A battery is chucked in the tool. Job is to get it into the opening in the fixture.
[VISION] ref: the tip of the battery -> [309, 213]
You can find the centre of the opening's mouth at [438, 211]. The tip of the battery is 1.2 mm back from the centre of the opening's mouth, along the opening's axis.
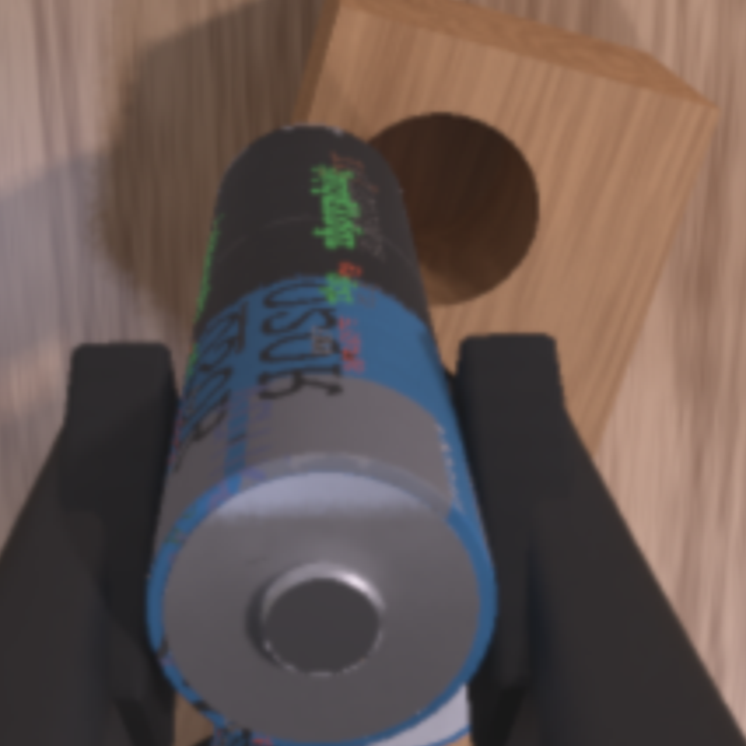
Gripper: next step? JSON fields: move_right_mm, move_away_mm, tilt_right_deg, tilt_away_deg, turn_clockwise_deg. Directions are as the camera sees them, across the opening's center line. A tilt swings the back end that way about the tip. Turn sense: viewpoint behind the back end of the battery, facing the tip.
{"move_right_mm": 14.3, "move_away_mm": 2.7, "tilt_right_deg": 0, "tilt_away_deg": -1, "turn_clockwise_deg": 0}

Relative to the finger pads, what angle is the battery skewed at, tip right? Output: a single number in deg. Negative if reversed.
-0.4

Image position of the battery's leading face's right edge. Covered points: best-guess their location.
[401, 198]

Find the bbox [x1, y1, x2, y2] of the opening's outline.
[336, 113, 539, 306]

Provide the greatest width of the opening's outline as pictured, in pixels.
204 px

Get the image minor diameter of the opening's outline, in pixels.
192 px

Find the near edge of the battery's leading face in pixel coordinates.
[293, 124]

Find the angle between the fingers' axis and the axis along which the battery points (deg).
33.6°

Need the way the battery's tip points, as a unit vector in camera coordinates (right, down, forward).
[-0.04, -0.29, 0.96]

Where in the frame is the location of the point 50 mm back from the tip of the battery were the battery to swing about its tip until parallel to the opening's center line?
[311, 428]

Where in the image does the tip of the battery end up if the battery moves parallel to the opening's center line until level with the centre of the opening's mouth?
[309, 209]
